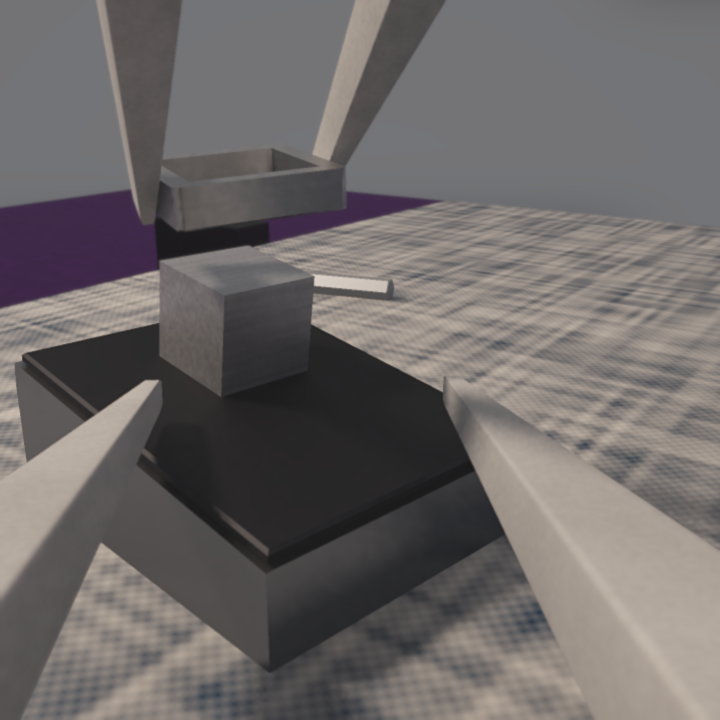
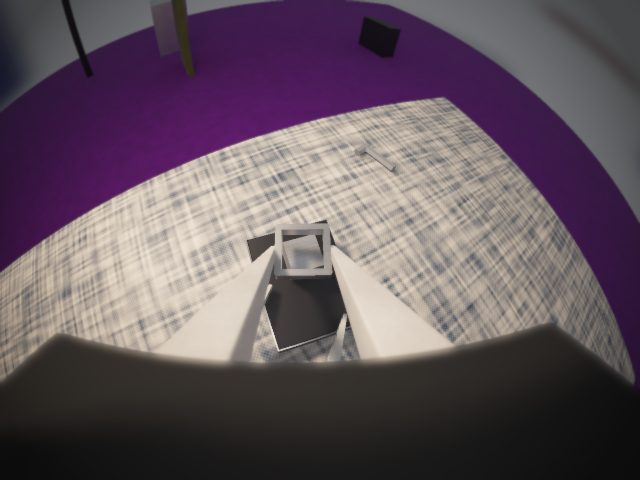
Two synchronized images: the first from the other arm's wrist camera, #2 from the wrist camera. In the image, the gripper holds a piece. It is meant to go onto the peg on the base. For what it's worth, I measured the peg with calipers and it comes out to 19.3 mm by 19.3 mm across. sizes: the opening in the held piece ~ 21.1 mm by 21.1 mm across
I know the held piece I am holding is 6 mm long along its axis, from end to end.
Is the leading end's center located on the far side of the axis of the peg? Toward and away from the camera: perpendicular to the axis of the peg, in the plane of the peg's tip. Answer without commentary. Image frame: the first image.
no

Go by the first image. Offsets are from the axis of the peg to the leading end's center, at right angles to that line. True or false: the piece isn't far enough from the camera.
True

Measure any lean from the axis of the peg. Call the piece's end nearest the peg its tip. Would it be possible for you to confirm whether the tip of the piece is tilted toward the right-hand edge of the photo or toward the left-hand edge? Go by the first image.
It is tilted toward the right-hand edge.

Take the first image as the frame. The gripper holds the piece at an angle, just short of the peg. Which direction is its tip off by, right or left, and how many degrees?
Right, 7 degrees

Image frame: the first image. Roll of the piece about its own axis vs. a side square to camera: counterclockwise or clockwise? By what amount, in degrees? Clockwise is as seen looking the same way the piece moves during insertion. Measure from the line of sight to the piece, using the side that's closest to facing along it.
counterclockwise, 18 degrees

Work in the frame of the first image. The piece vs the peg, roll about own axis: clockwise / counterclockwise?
clockwise

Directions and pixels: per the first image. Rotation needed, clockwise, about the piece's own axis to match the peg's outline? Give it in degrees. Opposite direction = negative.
-17

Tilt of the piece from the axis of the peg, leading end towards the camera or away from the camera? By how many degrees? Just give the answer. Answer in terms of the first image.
towards, 2 degrees

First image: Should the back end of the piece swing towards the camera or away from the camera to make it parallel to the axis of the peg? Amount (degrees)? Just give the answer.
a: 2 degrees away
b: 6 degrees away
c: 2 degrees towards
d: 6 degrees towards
c
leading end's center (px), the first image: [237, 203]
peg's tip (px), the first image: [237, 268]
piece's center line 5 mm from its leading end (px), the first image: [234, 172]
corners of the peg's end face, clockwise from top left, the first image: [159, 260], [248, 245], [314, 276], [224, 295]
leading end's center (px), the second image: [302, 253]
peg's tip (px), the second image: [304, 253]
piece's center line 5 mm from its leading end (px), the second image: [302, 249]
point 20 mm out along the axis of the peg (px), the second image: [308, 241]
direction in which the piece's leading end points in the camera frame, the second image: [-0.05, 0.43, 0.90]
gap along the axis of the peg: 12.9 mm
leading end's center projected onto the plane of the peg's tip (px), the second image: [300, 260]
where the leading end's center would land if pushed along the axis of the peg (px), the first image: [234, 277]

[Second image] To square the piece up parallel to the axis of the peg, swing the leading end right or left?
left
